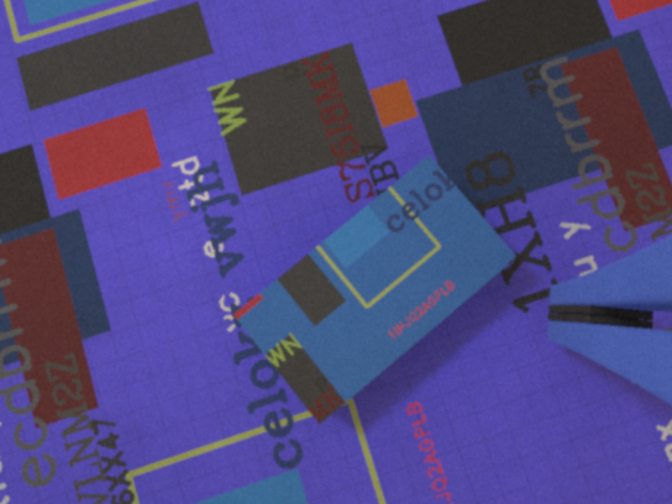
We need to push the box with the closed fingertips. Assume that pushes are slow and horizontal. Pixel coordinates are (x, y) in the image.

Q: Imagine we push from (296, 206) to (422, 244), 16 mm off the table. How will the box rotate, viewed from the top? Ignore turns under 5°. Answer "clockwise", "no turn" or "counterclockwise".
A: clockwise
